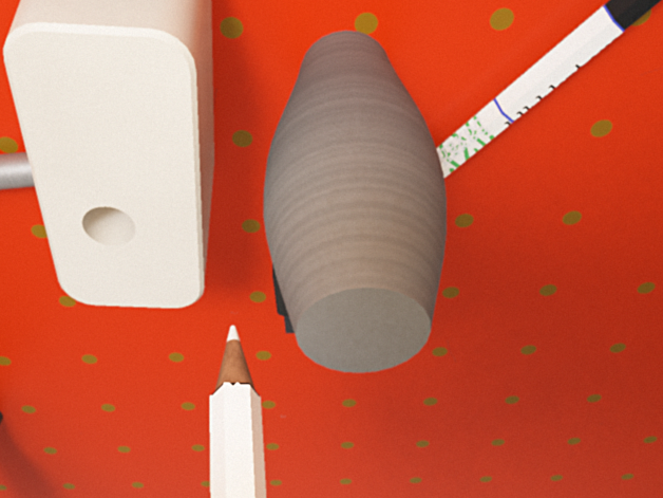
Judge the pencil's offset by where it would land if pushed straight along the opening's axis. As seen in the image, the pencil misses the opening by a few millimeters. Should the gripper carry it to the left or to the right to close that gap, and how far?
To the left, 25.6 mm
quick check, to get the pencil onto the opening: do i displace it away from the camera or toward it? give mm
away from the camera, 18.7 mm
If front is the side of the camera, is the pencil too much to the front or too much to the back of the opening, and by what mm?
Too much to the front, 18.7 mm.
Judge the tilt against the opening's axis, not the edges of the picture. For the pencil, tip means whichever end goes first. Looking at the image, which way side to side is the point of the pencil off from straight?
Left
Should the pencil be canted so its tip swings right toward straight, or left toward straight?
Right
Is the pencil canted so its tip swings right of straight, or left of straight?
Left
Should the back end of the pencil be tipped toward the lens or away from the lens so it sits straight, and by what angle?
Away from the lens, 3°
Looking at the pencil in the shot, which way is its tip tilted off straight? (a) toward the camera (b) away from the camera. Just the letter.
b
